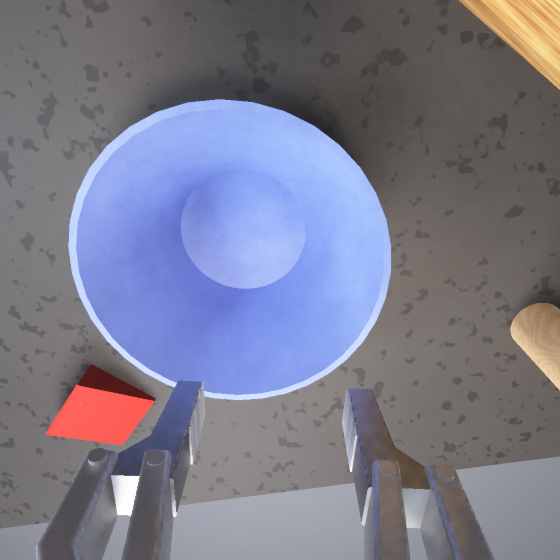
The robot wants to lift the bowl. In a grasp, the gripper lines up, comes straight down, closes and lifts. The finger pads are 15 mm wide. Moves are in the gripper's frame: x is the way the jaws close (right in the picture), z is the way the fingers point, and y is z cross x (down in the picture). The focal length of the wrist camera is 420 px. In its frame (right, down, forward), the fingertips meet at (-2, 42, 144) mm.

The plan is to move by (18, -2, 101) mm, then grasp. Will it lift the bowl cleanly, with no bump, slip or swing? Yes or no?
No

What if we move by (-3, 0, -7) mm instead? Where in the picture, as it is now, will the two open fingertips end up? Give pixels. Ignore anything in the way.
(191, 413) and (337, 419)
